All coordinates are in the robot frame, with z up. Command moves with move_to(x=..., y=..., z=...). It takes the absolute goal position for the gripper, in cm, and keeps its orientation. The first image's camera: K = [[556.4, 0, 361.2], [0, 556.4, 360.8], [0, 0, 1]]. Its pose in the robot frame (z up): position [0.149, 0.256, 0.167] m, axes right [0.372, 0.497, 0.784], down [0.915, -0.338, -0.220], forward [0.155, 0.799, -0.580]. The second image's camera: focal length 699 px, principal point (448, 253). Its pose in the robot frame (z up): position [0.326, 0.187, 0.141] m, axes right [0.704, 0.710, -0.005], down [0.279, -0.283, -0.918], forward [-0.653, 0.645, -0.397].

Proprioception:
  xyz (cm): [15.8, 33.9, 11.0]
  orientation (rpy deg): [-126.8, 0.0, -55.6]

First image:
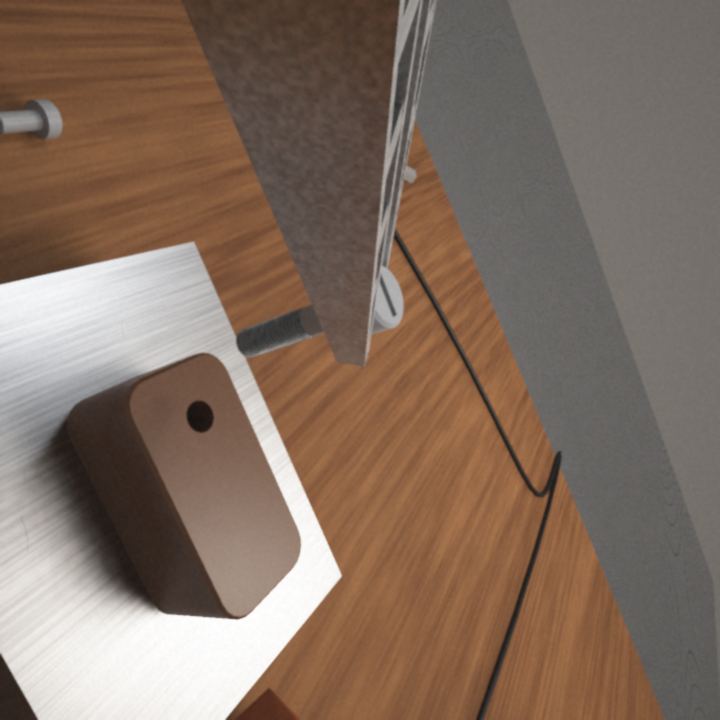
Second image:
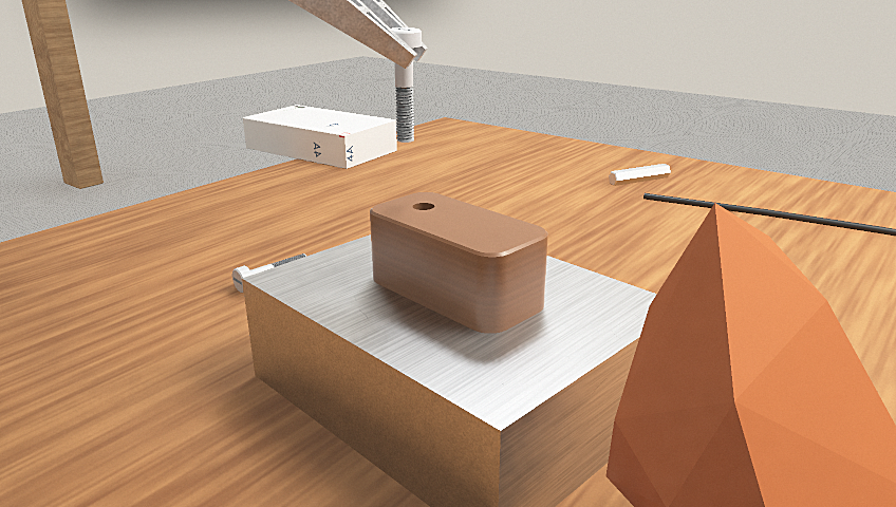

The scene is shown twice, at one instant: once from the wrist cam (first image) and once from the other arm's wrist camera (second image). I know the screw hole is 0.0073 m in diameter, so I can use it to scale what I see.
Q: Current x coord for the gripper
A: 15.8
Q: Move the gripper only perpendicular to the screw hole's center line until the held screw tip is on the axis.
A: move_to(x=17.0, y=33.6, z=11.0)
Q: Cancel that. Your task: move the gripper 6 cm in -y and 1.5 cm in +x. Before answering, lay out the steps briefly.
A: Now at [15.8, 33.9, 11.0]
Move by [1.5, -6.0, 0.0]
x: 15.8 + 1.5 = 17.3
y: 33.9 - 6.0 = 27.9
z: 11.0 + 0.0 = 11.0
Final answer: move_to(x=17.3, y=27.9, z=11.0)
